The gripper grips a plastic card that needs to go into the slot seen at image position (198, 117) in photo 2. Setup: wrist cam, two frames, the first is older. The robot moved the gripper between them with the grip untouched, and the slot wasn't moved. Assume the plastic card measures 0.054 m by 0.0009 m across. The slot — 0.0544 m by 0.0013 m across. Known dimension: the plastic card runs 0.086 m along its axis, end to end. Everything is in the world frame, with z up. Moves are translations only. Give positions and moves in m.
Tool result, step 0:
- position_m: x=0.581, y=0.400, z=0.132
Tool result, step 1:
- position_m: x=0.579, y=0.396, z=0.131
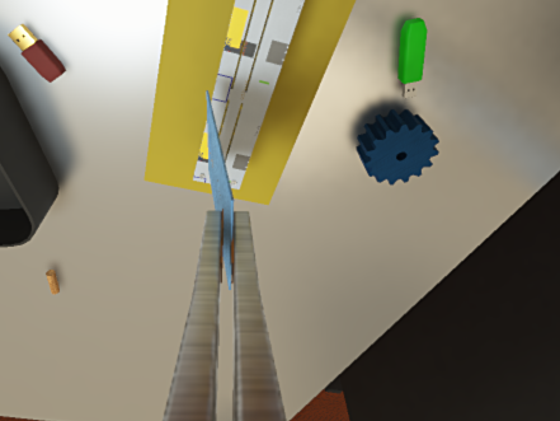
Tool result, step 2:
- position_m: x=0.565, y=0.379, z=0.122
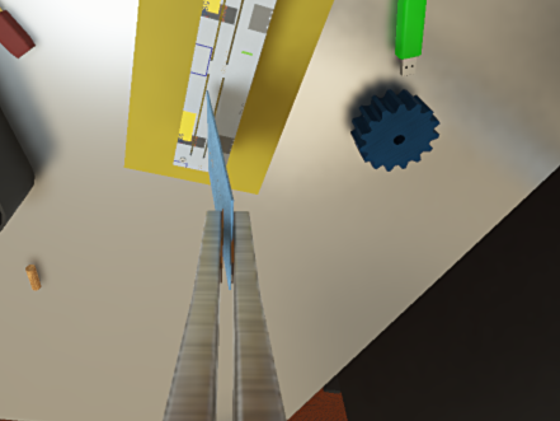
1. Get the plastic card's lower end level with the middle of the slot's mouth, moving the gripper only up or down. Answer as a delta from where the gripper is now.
x=0.000, y=0.000, z=-0.010
